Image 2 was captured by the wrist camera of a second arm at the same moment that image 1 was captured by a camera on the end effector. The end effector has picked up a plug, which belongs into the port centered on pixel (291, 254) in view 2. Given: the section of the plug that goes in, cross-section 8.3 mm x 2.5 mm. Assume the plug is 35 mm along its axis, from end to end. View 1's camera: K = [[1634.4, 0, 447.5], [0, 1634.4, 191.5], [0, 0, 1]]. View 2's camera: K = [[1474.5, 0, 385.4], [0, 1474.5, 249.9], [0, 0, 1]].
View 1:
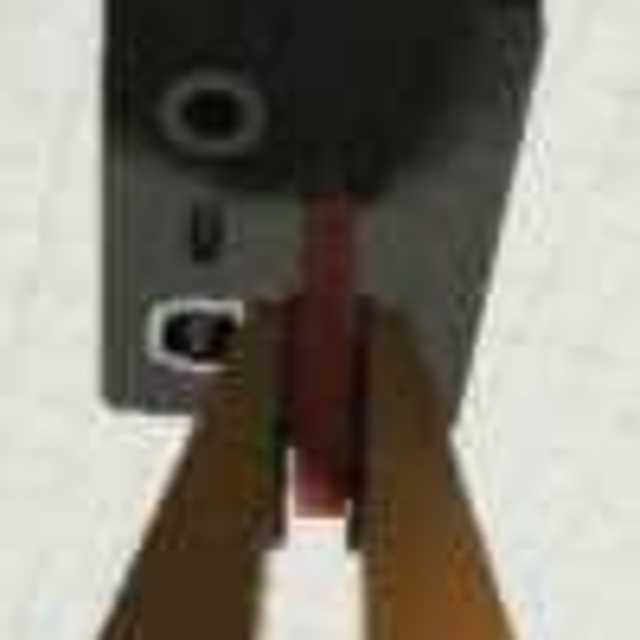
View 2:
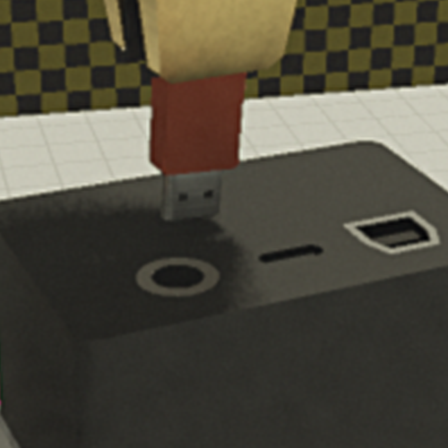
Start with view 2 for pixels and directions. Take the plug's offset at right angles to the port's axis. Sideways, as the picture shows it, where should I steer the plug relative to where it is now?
Further right
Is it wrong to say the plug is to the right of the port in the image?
Yes
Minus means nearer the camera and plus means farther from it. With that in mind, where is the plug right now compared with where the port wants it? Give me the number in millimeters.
+7 mm
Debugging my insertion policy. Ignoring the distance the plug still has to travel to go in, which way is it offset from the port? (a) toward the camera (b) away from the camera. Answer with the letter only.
b
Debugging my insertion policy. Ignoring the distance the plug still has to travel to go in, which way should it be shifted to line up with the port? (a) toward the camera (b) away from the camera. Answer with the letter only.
a
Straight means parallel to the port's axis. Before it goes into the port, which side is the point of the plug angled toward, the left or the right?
It's angled toward the left.
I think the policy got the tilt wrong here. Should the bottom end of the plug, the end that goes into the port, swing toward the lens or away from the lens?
away
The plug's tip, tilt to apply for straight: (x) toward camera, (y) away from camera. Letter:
y
